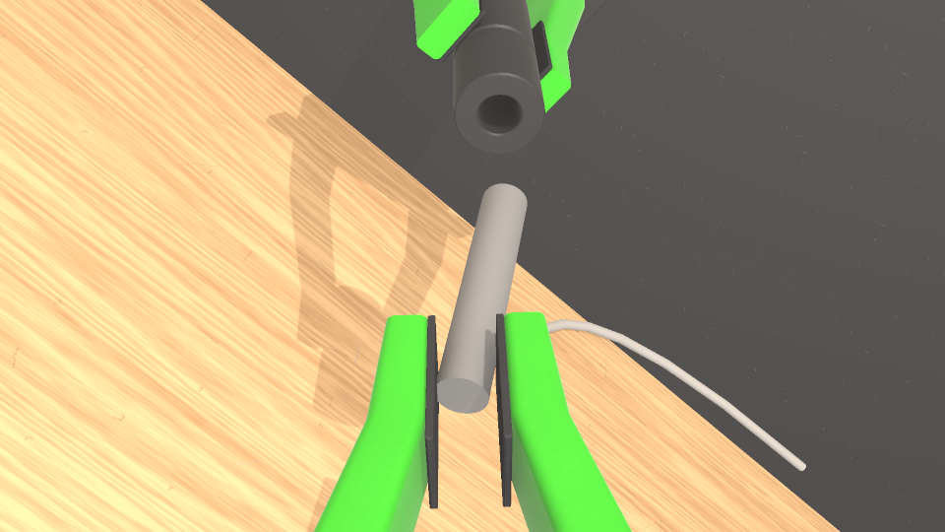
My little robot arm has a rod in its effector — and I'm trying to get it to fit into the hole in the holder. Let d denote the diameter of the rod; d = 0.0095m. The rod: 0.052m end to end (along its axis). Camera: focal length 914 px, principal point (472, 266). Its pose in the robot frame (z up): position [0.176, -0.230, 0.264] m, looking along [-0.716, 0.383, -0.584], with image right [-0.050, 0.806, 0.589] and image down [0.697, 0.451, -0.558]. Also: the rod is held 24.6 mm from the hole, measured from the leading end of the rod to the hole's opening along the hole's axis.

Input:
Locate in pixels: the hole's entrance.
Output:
(499, 115)
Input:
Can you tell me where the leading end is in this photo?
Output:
(504, 201)
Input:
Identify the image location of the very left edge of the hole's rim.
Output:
(477, 117)
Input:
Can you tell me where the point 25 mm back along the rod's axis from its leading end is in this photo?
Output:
(486, 284)
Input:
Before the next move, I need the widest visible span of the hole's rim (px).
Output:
44
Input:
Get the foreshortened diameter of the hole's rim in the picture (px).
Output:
39
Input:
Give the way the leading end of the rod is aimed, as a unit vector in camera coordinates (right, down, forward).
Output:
[0.17, -0.68, 0.71]
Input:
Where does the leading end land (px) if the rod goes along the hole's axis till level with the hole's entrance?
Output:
(499, 141)
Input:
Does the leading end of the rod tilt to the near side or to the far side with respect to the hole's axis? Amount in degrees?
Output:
4 degrees to the near side
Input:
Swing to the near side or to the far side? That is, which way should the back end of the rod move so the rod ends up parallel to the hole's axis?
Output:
near side
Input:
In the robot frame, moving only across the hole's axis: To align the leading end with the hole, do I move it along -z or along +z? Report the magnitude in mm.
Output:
5.4 mm +z
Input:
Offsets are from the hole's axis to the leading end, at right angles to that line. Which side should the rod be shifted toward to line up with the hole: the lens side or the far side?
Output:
the lens side
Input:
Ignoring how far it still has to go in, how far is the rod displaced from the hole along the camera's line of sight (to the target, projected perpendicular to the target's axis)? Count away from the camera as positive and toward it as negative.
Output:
+6.8 mm
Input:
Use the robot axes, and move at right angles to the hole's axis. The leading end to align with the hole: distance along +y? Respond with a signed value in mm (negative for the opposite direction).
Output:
-4.1
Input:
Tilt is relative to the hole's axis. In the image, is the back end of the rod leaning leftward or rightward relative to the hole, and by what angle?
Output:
Leftward, 11°
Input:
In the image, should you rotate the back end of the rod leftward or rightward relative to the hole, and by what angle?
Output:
Rightward, 11°
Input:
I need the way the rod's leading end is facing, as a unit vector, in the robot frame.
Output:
[-0.99, 0.10, 0.06]
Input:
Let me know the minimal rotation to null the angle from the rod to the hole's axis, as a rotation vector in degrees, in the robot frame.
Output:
[-1, -11, 6]
